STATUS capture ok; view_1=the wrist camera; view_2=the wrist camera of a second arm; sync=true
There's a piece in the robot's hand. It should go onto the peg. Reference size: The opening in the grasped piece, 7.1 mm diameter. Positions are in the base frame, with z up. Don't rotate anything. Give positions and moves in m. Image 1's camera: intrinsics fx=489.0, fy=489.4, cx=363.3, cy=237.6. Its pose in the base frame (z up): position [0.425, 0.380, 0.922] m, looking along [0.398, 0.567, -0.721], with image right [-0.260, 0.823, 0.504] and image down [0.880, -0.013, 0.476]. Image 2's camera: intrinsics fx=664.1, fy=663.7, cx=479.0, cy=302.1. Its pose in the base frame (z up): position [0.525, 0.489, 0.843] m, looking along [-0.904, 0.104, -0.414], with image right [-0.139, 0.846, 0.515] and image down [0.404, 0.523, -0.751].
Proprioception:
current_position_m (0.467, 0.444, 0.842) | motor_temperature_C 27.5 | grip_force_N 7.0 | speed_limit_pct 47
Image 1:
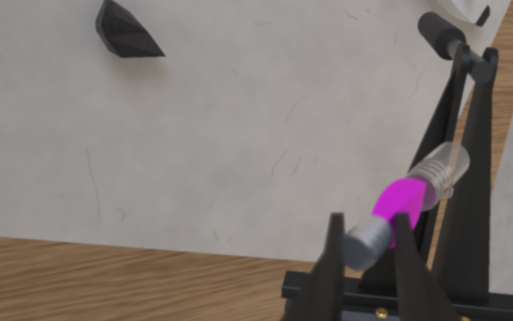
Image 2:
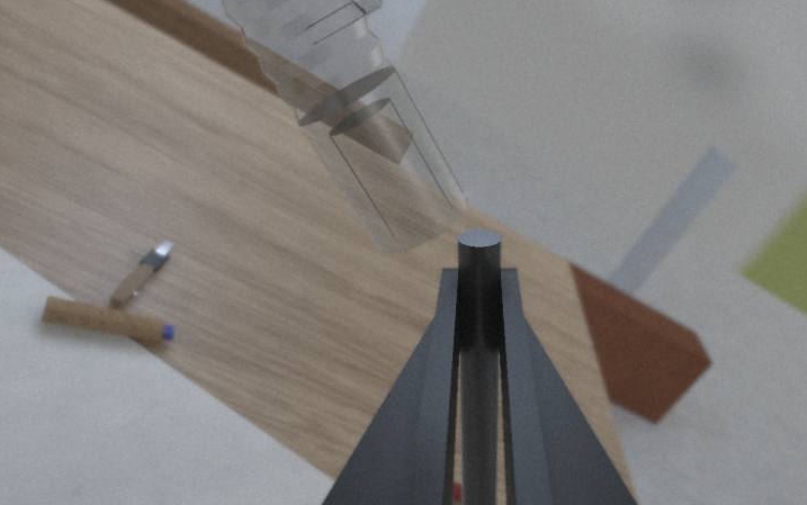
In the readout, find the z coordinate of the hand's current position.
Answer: 0.842 m

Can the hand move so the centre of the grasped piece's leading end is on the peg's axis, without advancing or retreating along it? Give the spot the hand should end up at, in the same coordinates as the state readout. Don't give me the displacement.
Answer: (0.442, 0.445, 0.845)
